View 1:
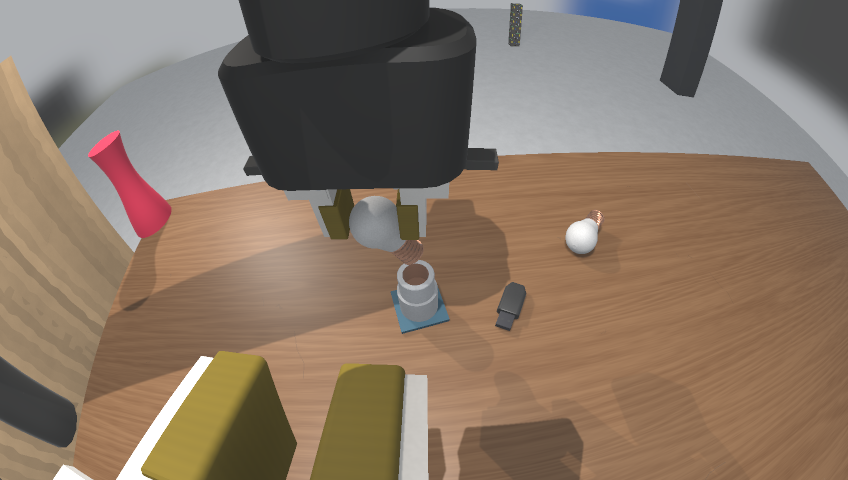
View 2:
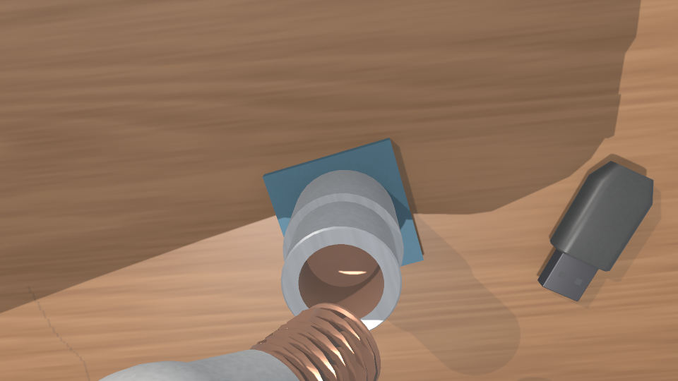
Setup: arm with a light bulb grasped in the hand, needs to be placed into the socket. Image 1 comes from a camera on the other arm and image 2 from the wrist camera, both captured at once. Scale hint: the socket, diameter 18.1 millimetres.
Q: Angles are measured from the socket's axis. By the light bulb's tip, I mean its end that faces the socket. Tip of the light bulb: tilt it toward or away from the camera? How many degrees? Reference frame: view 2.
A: Away, 3°

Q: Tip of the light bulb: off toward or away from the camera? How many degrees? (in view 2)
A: Toward, 3°

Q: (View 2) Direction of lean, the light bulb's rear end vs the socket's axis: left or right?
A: left

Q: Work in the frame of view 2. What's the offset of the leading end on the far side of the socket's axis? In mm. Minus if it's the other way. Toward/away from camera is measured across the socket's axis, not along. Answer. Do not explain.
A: 0
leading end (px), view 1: (413, 253)
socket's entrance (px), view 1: (415, 274)
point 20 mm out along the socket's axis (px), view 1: (413, 256)
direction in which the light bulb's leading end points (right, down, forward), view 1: [0.59, 0.52, 0.62]
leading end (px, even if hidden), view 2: (339, 347)
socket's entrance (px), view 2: (341, 284)
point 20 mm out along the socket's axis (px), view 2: (338, 336)
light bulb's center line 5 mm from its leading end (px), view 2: (321, 362)
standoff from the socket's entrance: 23 mm
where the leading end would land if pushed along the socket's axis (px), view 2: (342, 285)
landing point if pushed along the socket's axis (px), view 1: (416, 274)
